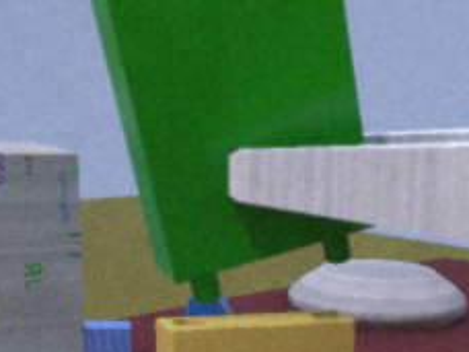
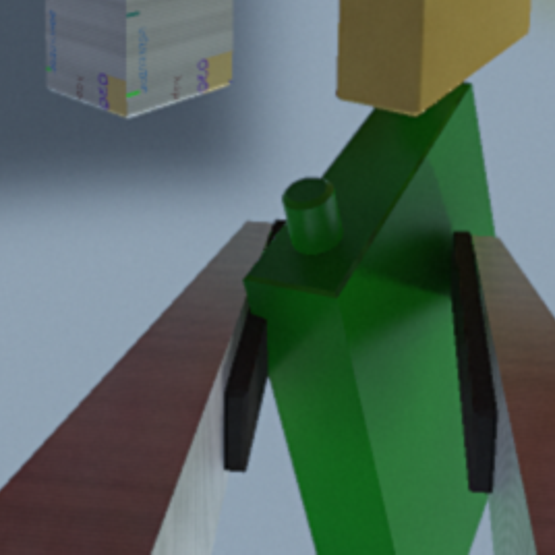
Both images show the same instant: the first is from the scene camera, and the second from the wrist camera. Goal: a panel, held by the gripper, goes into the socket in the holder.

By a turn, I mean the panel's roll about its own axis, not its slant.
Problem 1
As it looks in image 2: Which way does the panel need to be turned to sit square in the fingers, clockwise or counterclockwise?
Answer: Counterclockwise

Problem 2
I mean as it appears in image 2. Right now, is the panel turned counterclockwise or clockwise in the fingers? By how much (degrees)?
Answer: Clockwise, 22 degrees

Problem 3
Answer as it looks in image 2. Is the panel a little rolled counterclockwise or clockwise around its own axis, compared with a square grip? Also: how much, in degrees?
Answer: Clockwise, 22 degrees
